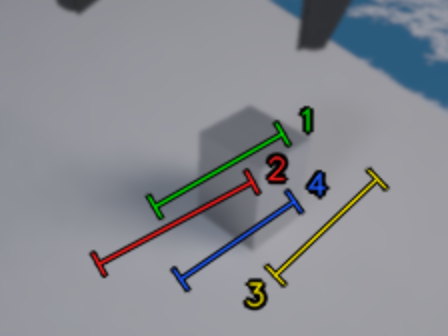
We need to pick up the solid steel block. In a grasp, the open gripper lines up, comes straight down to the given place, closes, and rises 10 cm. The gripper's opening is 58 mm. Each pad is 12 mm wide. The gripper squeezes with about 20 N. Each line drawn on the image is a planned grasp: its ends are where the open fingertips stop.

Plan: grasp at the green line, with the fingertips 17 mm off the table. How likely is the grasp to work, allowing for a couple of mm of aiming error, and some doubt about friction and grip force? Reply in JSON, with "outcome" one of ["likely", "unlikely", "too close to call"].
{"outcome": "likely"}
